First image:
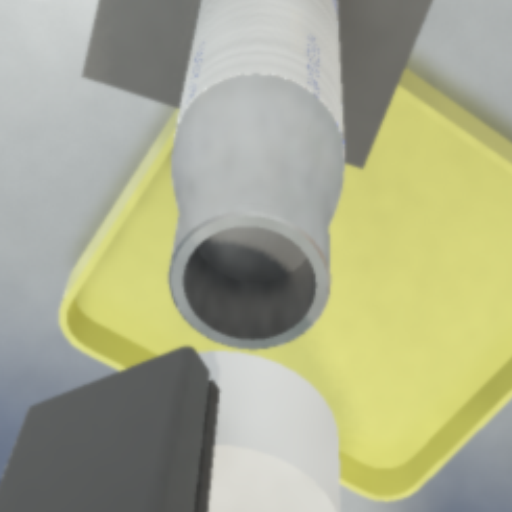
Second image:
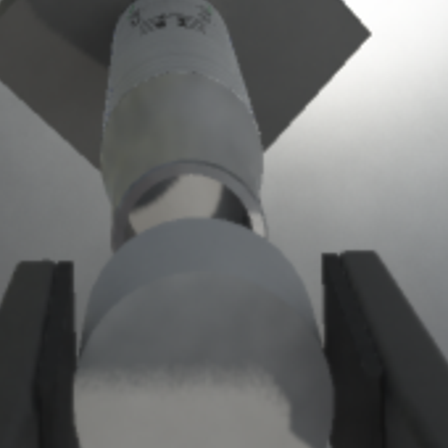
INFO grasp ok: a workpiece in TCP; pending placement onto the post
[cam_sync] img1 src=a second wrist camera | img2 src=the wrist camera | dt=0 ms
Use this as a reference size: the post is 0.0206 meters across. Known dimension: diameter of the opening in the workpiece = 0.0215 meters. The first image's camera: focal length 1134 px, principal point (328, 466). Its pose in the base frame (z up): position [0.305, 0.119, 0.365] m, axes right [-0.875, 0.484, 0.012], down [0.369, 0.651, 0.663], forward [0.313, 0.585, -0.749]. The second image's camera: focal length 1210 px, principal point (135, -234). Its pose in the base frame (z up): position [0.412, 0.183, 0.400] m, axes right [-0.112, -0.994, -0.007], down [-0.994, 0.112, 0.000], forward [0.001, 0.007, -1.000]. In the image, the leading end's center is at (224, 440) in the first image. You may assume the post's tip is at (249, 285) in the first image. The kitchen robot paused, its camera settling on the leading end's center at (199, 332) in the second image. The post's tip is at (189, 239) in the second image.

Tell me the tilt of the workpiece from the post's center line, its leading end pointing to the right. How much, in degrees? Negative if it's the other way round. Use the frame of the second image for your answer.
1.2

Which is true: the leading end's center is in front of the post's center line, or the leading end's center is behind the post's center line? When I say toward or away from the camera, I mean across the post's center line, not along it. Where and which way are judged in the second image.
in front

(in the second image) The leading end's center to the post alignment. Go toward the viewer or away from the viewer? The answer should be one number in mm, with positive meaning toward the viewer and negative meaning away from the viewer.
-1.7
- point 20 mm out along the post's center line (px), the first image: (242, 381)
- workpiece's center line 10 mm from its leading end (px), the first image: (219, 506)
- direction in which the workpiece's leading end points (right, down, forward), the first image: [-0.01, -0.68, 0.73]
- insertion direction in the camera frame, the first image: [-0.01, -0.66, 0.75]
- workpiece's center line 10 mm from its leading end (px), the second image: (201, 379)
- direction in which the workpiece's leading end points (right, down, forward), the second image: [0.03, 0.01, 1.00]
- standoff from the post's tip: 29.6 mm
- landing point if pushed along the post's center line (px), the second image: (189, 225)
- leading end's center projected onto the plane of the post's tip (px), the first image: (237, 290)
